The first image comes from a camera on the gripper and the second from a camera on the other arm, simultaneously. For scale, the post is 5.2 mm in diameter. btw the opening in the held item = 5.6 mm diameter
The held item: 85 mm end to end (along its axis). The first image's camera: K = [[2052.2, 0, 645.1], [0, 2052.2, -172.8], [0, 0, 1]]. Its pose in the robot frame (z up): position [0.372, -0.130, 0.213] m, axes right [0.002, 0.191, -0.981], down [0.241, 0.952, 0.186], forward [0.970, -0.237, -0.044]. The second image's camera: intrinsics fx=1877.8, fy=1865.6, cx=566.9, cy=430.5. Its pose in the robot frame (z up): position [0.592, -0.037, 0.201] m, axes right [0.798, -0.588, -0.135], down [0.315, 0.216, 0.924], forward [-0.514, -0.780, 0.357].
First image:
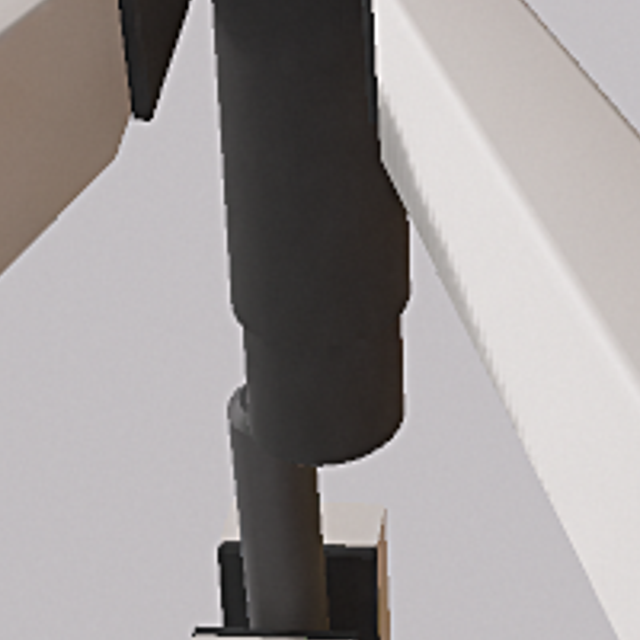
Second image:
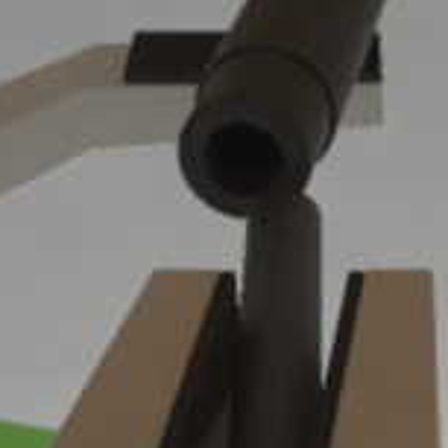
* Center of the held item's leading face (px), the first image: (327, 419)
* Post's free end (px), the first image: (268, 396)
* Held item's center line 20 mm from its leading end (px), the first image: (314, 129)
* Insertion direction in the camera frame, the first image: [-0.02, 0.87, 0.49]
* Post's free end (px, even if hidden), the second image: (285, 217)
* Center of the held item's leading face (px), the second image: (243, 160)
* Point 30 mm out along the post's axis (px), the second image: (292, 66)
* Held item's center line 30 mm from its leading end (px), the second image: (310, 19)
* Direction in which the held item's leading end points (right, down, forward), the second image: [-0.04, 0.52, -0.86]
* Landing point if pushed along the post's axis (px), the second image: (243, 165)
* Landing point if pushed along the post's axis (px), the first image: (327, 429)

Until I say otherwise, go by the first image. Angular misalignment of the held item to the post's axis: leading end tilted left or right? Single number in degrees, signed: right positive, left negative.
-1

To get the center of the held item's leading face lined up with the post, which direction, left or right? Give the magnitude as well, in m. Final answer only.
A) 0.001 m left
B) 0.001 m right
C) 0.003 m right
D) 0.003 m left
D

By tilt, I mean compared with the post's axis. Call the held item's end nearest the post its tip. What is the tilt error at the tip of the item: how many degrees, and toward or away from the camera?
8° toward the camera

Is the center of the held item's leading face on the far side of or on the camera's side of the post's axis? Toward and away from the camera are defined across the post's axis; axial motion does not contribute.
Camera's side

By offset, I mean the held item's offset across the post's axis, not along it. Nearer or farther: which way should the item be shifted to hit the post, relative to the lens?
Farther
